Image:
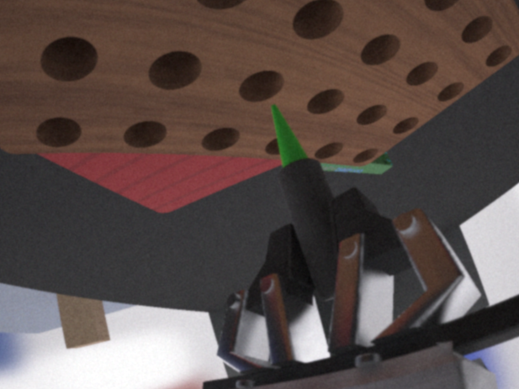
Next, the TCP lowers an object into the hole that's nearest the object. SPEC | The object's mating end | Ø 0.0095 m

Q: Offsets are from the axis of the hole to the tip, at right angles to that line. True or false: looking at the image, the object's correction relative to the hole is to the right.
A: False

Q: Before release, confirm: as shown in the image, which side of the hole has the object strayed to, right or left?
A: Right

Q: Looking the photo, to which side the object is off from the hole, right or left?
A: Right

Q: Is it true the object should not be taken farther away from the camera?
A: Yes

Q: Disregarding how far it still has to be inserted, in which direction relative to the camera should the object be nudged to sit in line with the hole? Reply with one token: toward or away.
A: toward

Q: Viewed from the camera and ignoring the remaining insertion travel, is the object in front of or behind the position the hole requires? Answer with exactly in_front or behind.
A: behind
